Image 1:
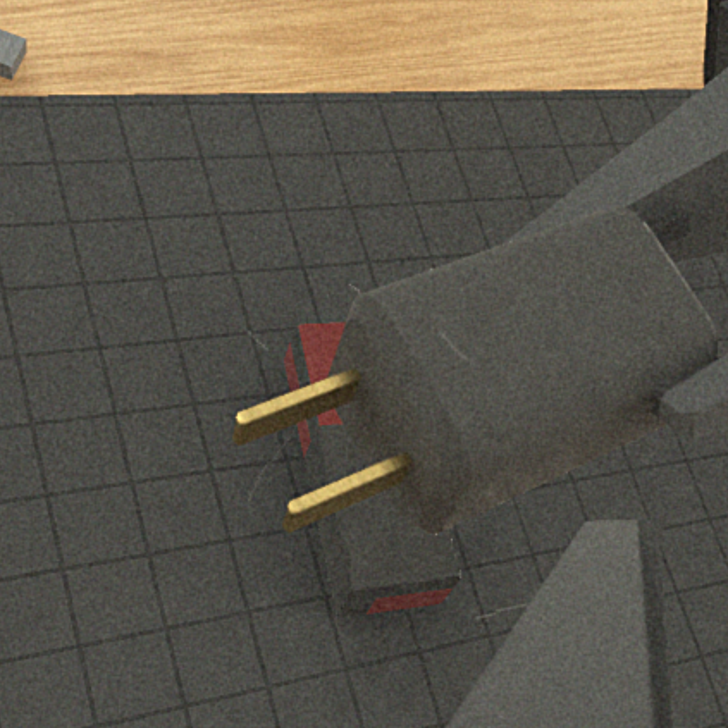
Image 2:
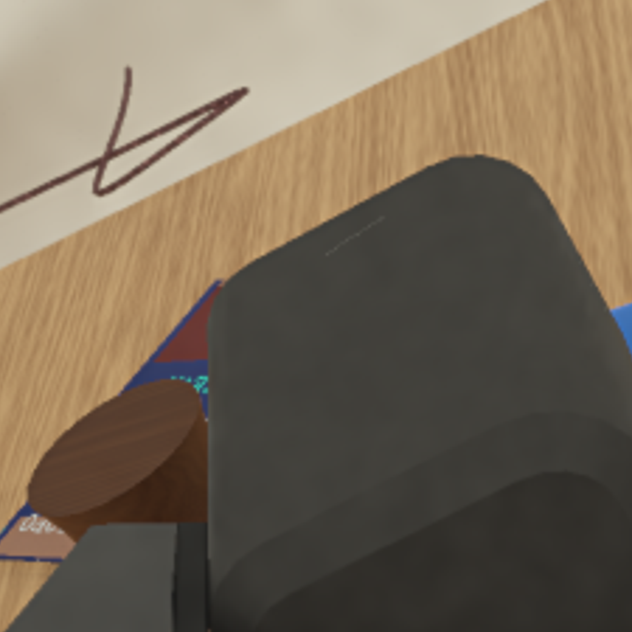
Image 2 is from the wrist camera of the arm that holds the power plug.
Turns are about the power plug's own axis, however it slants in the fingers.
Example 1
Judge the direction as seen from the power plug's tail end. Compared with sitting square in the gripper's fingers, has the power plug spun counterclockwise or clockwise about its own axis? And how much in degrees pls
Counterclockwise, 30 deg

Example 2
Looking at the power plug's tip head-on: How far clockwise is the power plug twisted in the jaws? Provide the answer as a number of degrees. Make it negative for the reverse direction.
30

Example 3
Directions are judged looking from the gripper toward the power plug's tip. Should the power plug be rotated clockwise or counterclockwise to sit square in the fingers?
Clockwise
